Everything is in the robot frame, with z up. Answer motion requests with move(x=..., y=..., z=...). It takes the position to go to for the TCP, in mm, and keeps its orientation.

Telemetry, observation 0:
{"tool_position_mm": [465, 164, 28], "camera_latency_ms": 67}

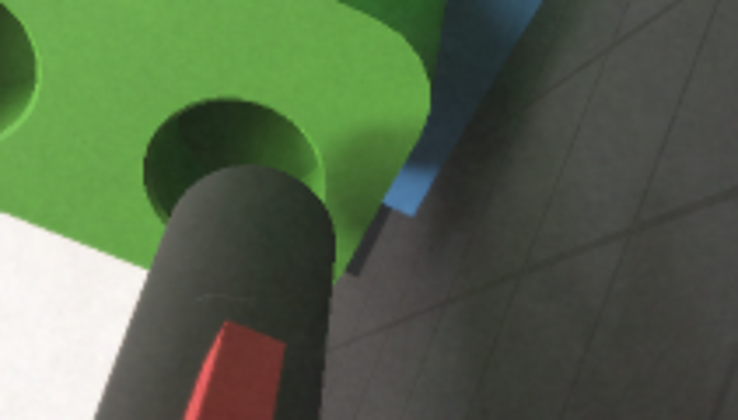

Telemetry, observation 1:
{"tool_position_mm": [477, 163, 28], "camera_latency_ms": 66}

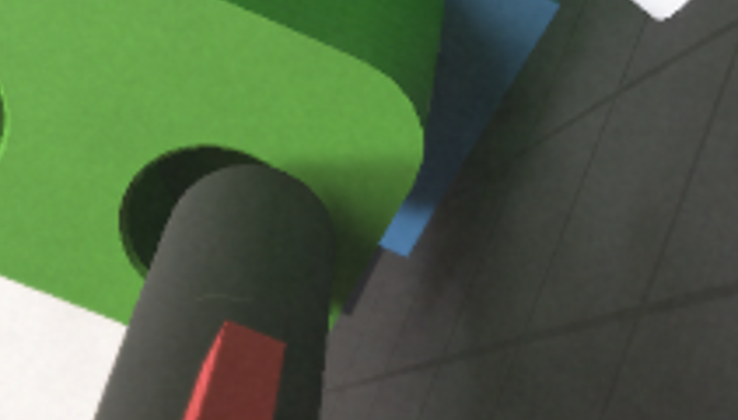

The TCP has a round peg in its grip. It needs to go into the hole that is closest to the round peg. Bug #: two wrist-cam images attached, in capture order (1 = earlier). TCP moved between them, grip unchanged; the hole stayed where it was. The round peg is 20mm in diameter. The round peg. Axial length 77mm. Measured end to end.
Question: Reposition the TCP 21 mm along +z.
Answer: move(x=477, y=163, z=49)
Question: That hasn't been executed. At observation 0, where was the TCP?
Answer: [465, 164, 28]
